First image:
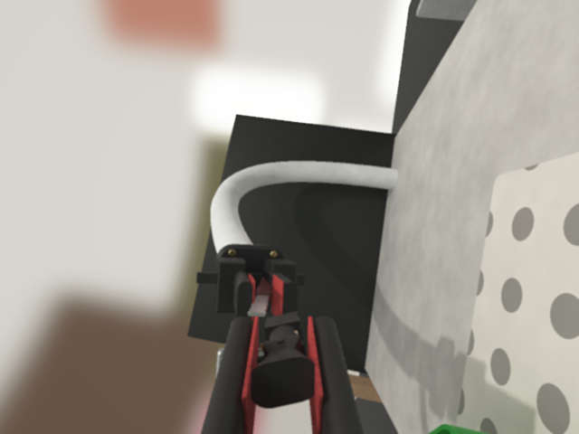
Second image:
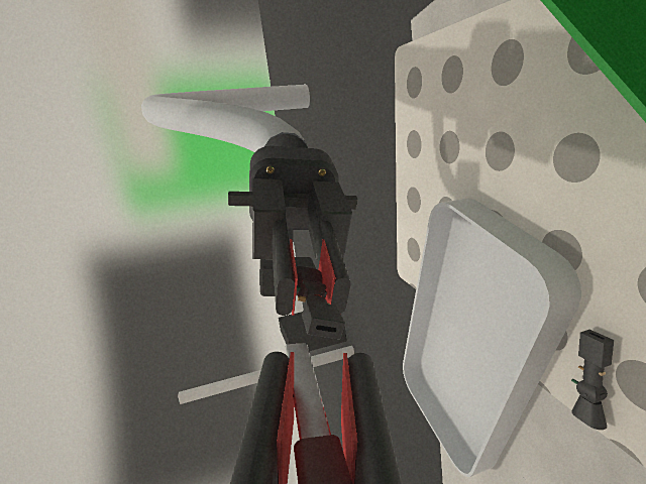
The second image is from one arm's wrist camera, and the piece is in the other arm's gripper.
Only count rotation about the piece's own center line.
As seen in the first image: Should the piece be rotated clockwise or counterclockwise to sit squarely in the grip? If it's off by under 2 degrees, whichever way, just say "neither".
clockwise
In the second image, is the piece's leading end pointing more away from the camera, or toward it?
toward
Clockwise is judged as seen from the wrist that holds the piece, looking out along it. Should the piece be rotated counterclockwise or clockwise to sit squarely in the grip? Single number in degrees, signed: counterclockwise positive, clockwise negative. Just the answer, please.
-12
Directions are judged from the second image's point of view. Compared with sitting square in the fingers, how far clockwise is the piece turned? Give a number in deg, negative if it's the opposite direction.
12
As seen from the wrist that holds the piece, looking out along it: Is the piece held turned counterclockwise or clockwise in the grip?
counterclockwise
